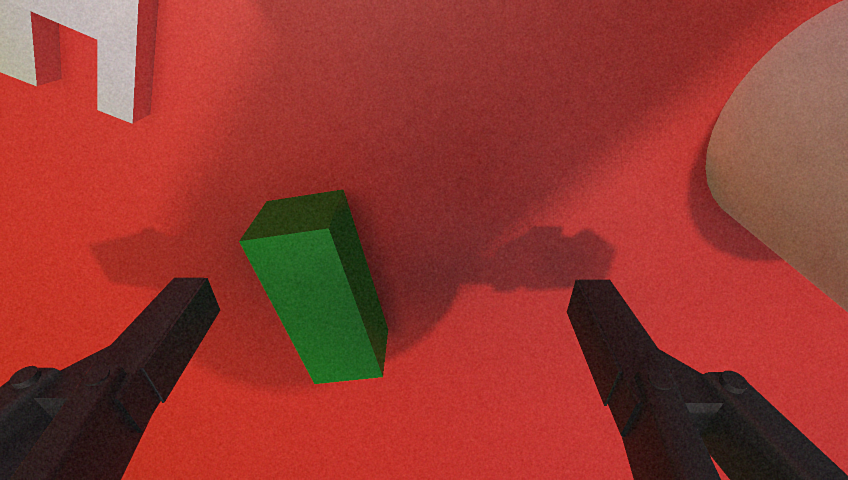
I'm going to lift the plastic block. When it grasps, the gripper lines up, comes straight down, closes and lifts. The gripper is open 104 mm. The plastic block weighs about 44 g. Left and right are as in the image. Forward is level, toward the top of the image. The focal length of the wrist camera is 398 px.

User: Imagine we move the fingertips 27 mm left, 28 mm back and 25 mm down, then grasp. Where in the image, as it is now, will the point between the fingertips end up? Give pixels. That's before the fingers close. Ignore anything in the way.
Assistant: (329, 305)

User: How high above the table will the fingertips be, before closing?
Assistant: 11 mm

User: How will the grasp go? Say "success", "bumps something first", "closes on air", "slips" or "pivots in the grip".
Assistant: success
